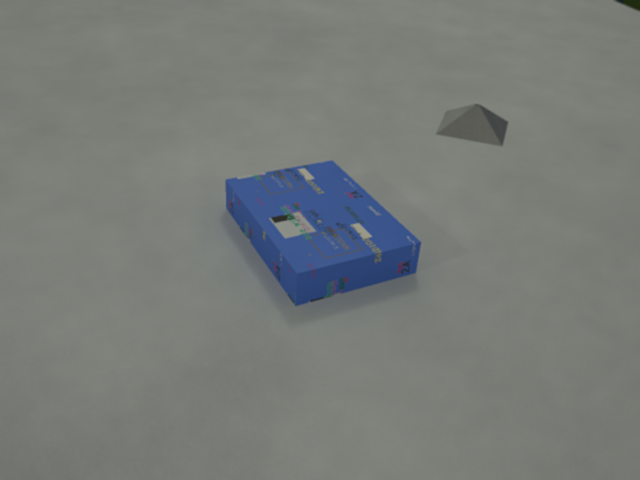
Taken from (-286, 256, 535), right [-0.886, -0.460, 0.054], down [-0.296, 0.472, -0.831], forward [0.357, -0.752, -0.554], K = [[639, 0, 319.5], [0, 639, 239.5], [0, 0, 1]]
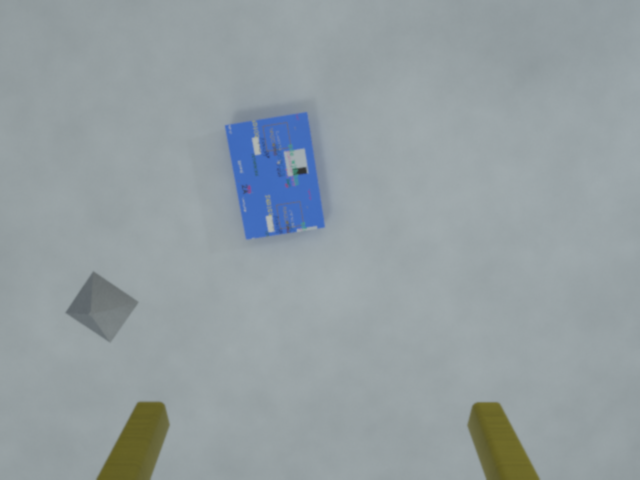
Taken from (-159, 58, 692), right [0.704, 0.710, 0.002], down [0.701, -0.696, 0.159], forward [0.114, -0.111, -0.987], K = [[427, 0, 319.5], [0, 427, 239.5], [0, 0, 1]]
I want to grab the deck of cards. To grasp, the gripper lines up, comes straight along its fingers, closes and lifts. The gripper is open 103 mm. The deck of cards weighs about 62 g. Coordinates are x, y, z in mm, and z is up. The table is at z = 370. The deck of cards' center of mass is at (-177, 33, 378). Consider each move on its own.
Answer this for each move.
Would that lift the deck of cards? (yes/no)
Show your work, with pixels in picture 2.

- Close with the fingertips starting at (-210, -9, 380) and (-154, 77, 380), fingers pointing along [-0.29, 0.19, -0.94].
Open fingertips: (203, 186) and (342, 156)
Their height above the table: 10 mm
Way in: clear.
The fingers overlap it by 9 mm from their tips.
Width at the pads: 58 mm
Once gripped, the pads press on it head-on.
Weight: about 62 g
Center of mass: (276, 177)
The pads can hold that.
Answer: yes

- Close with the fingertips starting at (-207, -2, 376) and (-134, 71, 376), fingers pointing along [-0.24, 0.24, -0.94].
Open fingertips: (215, 182) and (355, 182)
Their height above the table: 6 mm
Way in: clear.
The fingers overlap it by 13 mm from their tips.
Width at the pads: 59 mm
Once gripped, the pads press on it about 10° from head-on.
Weight: about 62 g
Center of mass: (276, 177)
The pads can hold that.
Answer: yes

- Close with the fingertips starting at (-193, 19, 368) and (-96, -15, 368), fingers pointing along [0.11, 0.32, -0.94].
Open fingertips: (250, 175) and (309, 295)
Their height above the table: -2 mm
Way in: a finger hits the deck of cards at (235, 181).
Answer: no

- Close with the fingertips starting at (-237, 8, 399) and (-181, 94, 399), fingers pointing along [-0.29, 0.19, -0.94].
Open fingertips: (183, 140) and (334, 108)
Their height above the table: 29 mm
Way in: clear.
Between the pads: nothing. They close 11 mm short of it.
Answer: no

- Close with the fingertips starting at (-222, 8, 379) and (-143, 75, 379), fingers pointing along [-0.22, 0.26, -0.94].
Open fingertips: (208, 157) and (350, 169)
Their height above the table: 9 mm
Way in: clear.
The fingers overlap it by 10 mm from their tips.
Width at the pads: 61 mm
Once gripped, the pads press on it about 10° from head-on.
Weight: about 62 g
Center of mass: (276, 177)
The pads can hold that.
Answer: yes
